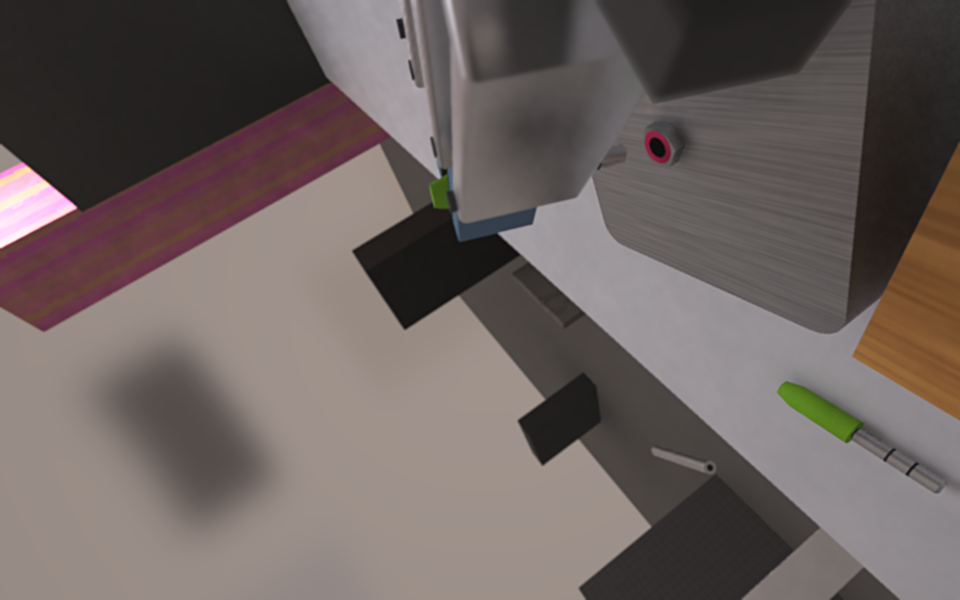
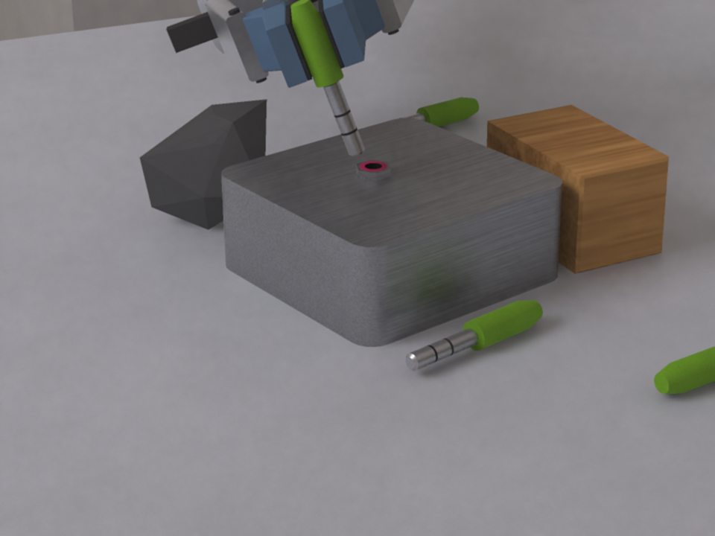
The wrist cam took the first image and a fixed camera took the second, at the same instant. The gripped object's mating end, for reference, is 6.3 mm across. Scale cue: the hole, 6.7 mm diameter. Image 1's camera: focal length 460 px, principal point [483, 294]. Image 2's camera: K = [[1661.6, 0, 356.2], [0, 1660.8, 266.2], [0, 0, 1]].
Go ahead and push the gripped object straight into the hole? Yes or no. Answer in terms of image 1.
No. Tilt the gripped object's tail end 19° toward the bottom of the picture and 5° toward the viewer, pivoting on its leading end. Shift the gripped object 4 mm toward the bottom of the picture and 6 mm toward the viewer. Then guide it straight in.
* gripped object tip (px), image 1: [624, 153]
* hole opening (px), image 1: [657, 147]
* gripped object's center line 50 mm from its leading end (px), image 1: [468, 188]
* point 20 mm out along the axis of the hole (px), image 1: [605, 180]
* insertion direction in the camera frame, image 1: [0.82, -0.54, 0.17]
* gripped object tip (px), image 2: [357, 153]
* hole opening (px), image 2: [373, 166]
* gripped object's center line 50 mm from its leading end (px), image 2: [310, 31]
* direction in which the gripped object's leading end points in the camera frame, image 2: [0.34, 0.87, 0.36]
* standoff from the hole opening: 7 mm
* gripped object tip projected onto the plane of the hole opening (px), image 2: [357, 170]
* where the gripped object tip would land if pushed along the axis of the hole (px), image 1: [640, 143]
